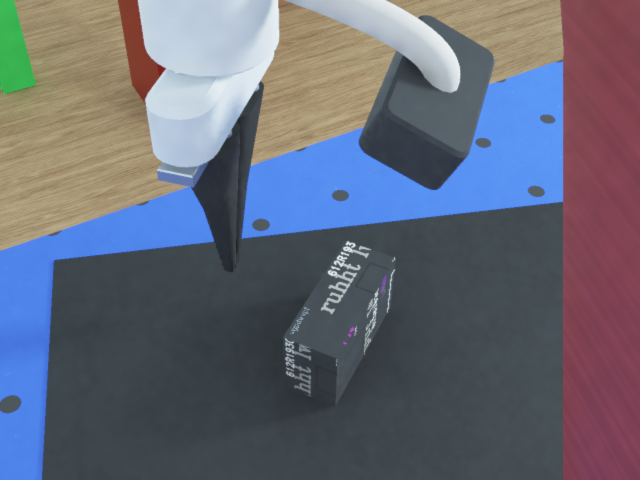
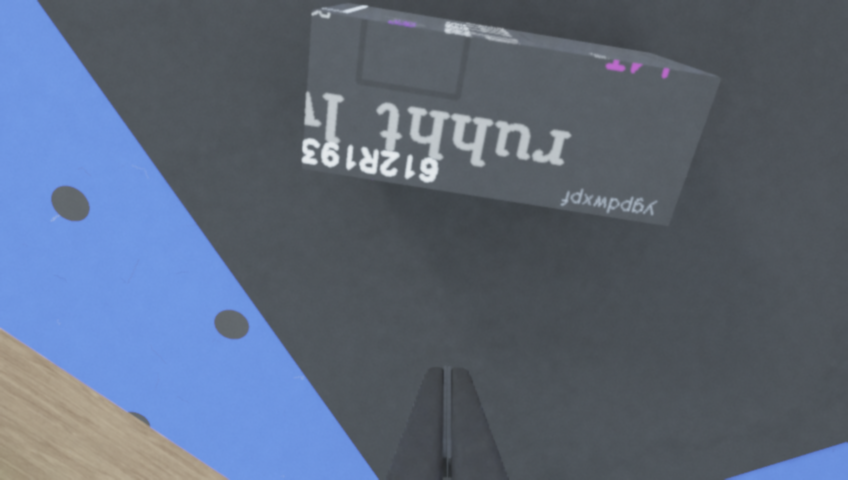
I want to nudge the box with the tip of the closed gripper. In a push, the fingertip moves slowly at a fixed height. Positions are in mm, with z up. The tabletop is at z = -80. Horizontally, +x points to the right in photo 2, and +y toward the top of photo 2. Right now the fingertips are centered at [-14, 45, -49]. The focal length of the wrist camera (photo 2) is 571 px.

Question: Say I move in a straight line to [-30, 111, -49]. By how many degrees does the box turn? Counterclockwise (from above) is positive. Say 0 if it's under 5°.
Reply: -27

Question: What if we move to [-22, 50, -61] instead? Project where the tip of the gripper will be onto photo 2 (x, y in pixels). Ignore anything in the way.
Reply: [415, 329]

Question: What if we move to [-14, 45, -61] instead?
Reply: [447, 347]

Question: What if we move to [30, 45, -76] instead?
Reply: [610, 318]
